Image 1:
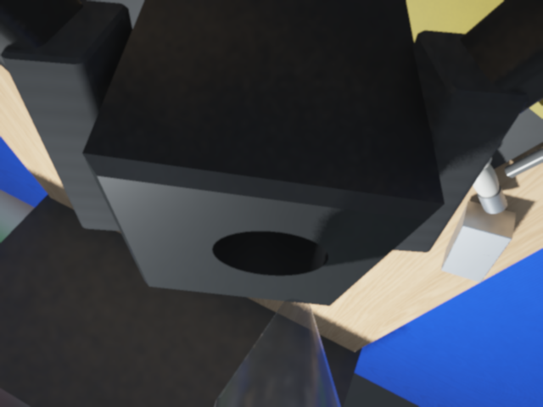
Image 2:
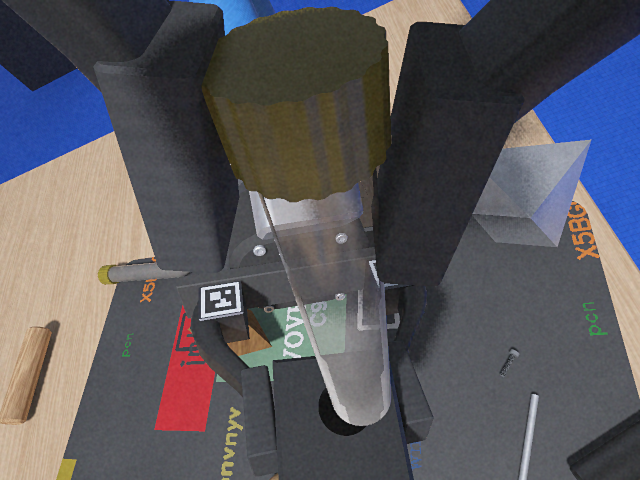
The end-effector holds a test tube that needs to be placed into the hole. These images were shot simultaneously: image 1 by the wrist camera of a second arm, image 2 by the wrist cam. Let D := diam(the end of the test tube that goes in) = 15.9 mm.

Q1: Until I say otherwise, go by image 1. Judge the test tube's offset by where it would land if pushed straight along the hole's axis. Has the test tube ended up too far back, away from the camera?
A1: Yes
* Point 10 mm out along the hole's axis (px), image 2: [347, 398]
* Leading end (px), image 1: [297, 305]
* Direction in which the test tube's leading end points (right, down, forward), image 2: [0.15, 0.64, 0.75]
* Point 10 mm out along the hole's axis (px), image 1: [264, 329]
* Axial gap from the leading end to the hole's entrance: 5.5 mm
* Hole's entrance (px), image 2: [345, 406]
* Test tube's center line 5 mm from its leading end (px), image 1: [291, 339]
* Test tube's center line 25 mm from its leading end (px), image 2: [357, 378]
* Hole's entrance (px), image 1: [270, 256]
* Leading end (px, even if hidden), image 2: [364, 413]
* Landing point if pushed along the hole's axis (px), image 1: [298, 268]
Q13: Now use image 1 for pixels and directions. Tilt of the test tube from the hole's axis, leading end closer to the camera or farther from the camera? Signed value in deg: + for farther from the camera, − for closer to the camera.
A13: 9
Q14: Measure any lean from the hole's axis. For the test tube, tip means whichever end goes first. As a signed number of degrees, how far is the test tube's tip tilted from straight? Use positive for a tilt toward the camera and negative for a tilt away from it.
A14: -9°
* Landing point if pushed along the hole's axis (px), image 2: [363, 417]
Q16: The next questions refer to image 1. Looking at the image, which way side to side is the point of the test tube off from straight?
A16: Right
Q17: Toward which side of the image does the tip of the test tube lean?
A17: Right
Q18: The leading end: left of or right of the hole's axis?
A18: Right
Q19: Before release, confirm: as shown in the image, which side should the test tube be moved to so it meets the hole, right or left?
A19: Left
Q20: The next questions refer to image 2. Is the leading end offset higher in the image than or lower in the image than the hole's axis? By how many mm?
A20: 3.1 mm lower
